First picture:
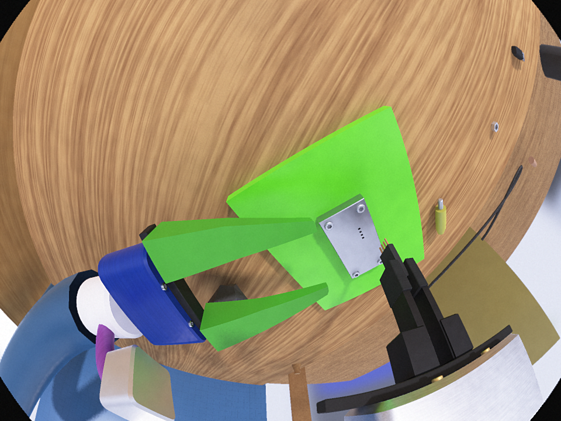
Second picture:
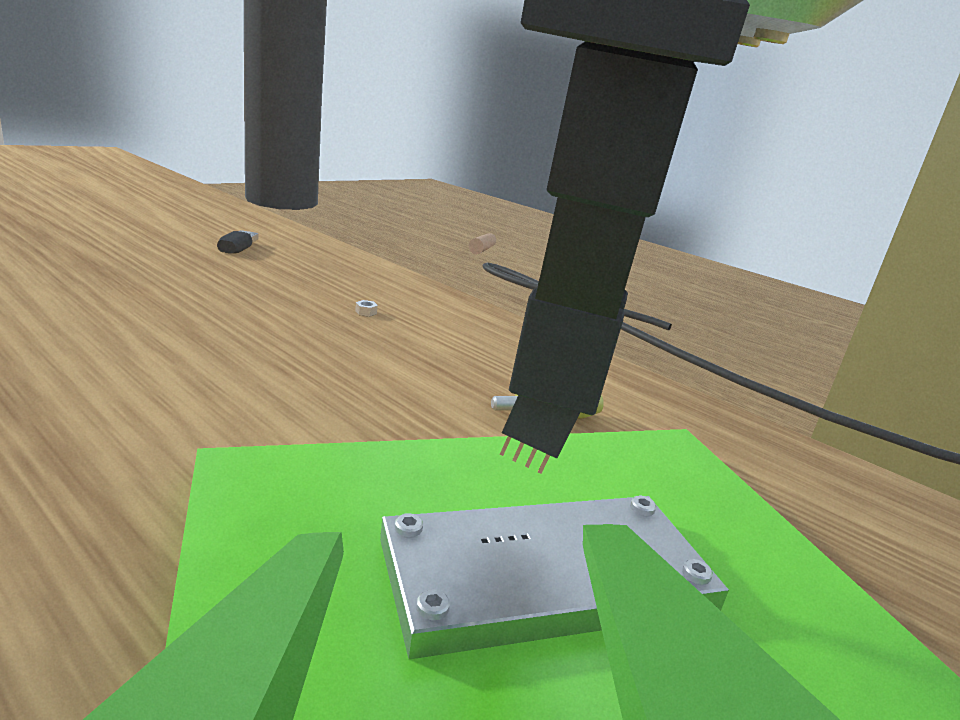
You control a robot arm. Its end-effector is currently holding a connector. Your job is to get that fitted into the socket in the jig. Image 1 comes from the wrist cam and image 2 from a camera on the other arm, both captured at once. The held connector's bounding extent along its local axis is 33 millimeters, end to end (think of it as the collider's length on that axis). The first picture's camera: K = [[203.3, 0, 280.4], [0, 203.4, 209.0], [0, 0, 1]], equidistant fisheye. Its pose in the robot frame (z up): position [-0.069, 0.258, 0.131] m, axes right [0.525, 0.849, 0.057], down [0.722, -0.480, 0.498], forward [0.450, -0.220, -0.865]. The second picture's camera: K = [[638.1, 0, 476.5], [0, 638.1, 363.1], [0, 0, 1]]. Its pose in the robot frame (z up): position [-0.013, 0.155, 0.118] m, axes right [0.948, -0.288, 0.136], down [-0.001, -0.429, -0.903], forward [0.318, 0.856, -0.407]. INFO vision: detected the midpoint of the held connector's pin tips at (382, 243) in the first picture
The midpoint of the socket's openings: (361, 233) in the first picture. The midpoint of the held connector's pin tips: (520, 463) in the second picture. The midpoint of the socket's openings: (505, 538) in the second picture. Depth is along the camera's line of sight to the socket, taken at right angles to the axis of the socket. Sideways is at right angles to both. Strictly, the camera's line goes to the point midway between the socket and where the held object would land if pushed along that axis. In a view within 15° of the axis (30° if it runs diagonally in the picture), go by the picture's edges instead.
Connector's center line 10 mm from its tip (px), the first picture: (387, 254)
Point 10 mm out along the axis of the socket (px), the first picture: (366, 241)
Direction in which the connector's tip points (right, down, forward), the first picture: [-0.12, -0.67, 0.74]
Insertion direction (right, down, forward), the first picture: [-0.06, -0.50, 0.87]
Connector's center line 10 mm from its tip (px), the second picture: (535, 430)
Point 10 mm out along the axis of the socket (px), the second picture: (511, 505)
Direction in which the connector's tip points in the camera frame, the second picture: [-0.35, 0.86, 0.37]
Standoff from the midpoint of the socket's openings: 14.6 mm
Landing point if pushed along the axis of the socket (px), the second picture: (511, 510)
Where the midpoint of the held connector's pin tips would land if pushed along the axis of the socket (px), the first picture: (374, 231)
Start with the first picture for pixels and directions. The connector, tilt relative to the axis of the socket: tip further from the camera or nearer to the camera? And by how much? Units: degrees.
Nearer, 12 deg
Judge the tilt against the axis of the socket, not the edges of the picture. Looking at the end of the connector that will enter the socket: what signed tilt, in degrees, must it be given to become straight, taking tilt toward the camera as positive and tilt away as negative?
-12°
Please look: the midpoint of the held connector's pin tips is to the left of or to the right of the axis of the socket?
Right
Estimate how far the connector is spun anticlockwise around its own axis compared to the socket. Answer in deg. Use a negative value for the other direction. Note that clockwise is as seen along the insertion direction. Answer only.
-32
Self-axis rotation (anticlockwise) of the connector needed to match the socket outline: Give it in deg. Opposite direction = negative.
+32
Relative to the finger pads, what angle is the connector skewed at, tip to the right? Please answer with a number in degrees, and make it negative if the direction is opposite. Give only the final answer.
-7
